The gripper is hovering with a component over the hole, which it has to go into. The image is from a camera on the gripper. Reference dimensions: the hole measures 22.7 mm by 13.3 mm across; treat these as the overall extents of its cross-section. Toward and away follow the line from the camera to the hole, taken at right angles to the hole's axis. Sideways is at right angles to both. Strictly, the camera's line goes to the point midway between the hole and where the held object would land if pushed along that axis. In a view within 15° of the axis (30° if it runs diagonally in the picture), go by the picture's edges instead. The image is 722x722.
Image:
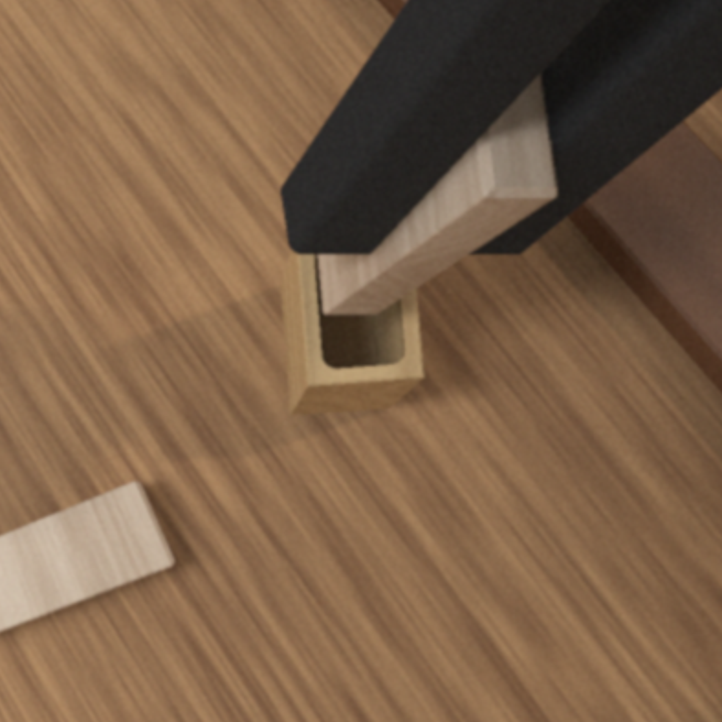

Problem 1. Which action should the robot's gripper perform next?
Tilt the component's back end 14 degrees to the left and 12 degrees toward the viewer, pivoting on its lower end. Move the component 0.005 m to the right and 0.003 m toward the viewer. Then slide it straight in.

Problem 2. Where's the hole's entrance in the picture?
[358, 303]

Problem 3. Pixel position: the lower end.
[343, 264]

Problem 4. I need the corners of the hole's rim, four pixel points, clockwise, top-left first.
[312, 246], [395, 236], [406, 363], [322, 370]

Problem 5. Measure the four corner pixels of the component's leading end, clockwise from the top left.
[315, 216], [361, 216], [371, 312], [324, 312]

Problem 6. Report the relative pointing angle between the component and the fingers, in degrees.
8

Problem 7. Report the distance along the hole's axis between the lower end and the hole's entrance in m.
0.006 m

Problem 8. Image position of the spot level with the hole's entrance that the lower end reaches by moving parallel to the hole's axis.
[337, 275]

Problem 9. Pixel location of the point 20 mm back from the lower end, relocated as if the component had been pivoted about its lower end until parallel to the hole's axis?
[363, 222]
